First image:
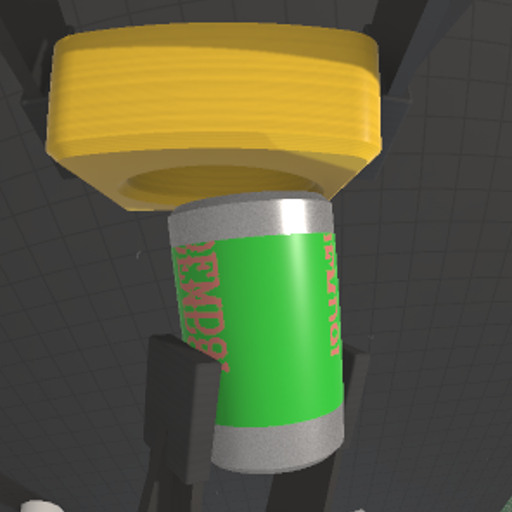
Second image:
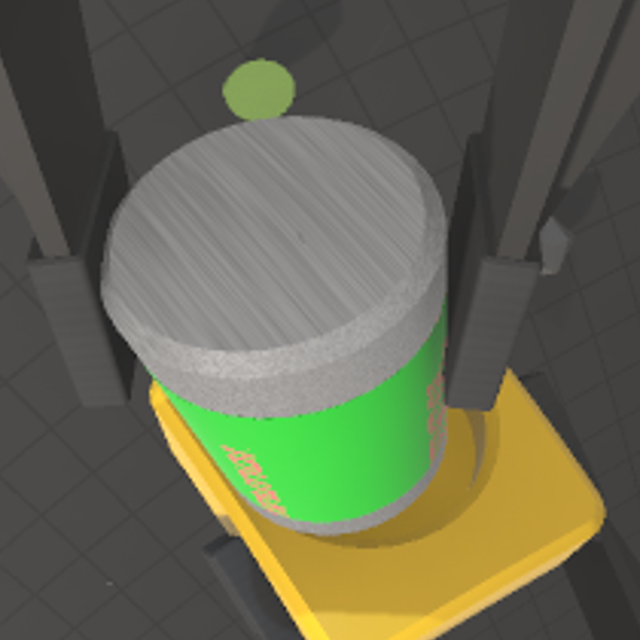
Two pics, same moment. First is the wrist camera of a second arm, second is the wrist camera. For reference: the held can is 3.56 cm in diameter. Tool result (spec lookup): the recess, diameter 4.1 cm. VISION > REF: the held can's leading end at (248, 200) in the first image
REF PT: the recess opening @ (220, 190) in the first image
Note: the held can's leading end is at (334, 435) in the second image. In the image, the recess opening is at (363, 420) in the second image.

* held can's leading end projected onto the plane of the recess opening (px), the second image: (333, 440)
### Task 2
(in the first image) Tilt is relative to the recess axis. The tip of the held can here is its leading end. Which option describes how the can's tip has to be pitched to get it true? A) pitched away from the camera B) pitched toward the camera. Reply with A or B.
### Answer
A
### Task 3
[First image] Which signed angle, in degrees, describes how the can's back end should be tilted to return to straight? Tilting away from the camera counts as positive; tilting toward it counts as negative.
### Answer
-4.7°
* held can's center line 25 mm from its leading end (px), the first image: (259, 310)
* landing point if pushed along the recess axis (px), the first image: (248, 190)
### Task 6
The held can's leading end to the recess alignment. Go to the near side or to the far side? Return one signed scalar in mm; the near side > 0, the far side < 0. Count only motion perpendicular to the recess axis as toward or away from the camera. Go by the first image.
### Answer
-0.6
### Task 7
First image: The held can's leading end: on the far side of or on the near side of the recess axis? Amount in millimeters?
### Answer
0.6 mm to the near side
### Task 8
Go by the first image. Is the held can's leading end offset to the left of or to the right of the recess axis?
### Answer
right
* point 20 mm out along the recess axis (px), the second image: (372, 366)
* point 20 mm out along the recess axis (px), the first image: (218, 278)
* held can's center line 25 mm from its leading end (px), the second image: (311, 364)
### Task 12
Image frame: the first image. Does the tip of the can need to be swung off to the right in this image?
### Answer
Yes.
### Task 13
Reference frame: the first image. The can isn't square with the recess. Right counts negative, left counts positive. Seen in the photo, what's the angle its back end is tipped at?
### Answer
-7.0°
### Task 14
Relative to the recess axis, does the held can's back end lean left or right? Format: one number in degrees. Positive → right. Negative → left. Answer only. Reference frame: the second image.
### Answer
-8.4
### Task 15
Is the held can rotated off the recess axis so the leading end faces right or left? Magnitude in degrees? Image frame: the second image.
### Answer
8.4° right
